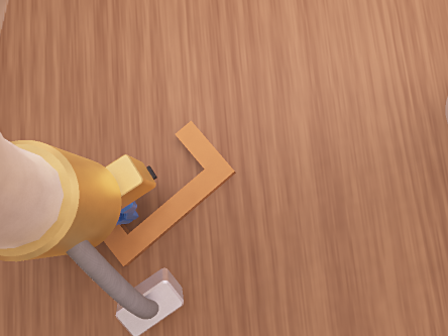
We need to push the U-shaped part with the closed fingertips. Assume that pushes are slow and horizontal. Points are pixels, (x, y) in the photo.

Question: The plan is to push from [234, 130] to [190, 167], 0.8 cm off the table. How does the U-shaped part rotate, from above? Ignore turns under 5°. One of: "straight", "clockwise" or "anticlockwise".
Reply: straight
